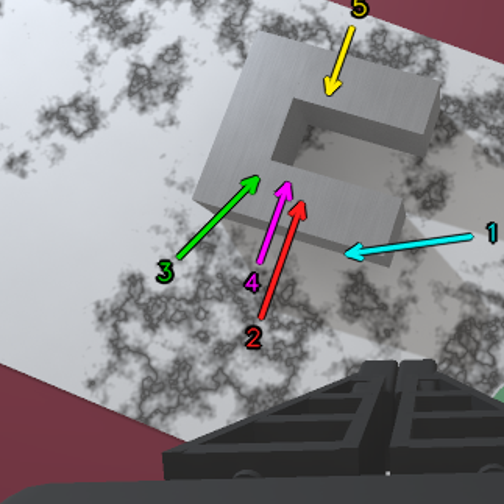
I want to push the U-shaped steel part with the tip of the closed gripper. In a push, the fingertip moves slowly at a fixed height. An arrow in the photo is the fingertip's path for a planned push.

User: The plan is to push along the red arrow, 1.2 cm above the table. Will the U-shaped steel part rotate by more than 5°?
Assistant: No
